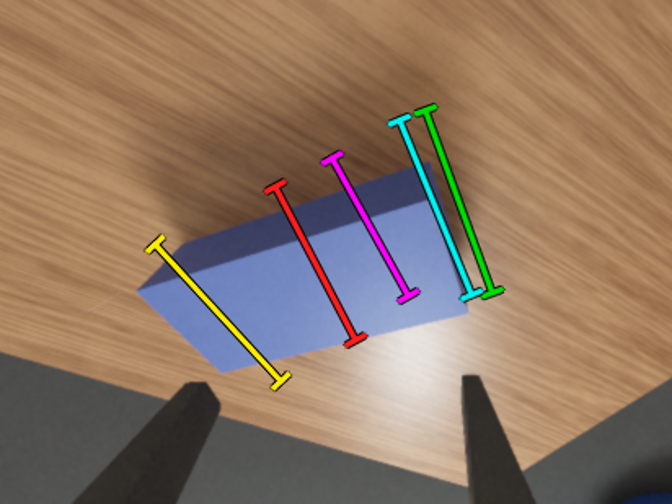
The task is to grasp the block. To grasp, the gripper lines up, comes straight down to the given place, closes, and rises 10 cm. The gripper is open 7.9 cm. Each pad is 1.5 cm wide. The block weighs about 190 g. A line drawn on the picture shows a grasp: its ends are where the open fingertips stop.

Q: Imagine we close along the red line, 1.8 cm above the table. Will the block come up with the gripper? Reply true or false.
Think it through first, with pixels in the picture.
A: Open fingertips: [275, 186] and [355, 340]
Way in: clear.
The fingers overlap it by 1.8 cm from their tips.
Width at the pads: 5.0 cm
Once gripped, the pads press on it head-on.
Weight: about 190 g
Center of mass: [316, 276], 0.2 cm horizontally from the middle of where it's gripped
The pads can hold that.
Answer: true
